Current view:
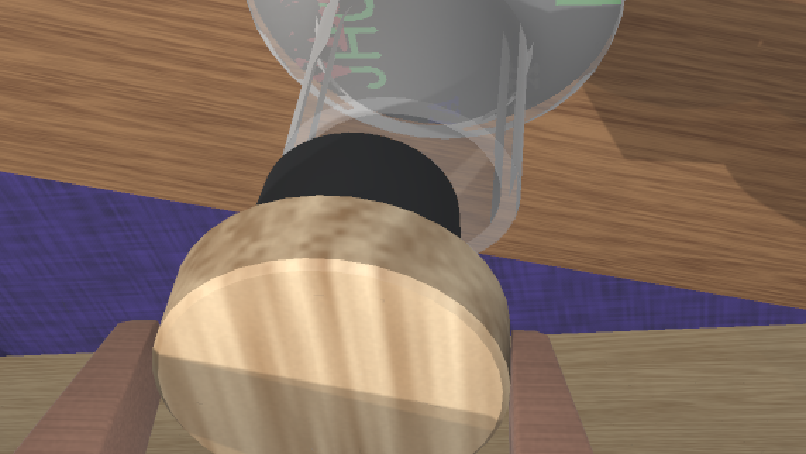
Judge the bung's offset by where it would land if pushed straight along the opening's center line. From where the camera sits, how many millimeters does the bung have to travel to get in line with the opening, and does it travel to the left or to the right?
5.6 mm, to the right

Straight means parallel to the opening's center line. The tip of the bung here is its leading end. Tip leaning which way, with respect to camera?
Away from the camera.

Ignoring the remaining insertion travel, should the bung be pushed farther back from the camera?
Yes.
